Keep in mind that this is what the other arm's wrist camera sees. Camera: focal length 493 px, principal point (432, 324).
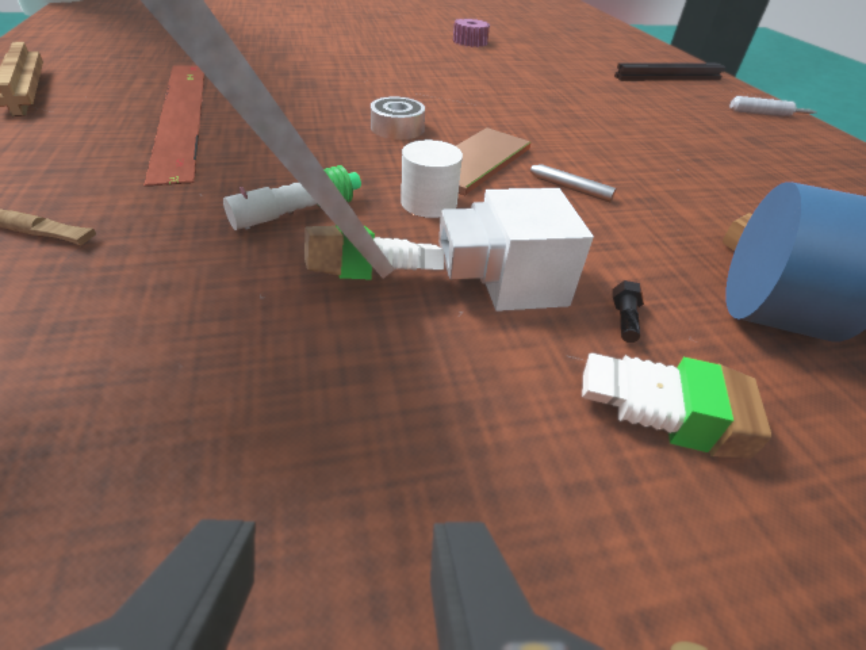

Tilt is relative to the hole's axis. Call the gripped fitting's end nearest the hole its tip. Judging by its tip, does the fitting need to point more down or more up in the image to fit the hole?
up
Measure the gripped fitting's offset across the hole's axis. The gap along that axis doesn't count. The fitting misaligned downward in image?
Yes
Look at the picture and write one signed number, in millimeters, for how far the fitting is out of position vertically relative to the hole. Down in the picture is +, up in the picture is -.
+4.2 mm
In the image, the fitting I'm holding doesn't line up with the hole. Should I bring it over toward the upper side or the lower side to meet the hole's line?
upper
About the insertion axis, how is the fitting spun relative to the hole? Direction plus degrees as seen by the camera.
CCW 25°
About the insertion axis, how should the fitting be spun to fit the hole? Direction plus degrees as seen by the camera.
CW 25°
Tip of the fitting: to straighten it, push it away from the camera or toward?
Toward
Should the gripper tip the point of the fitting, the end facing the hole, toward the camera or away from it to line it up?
Toward the camera
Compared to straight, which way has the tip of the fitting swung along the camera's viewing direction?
Away from the camera
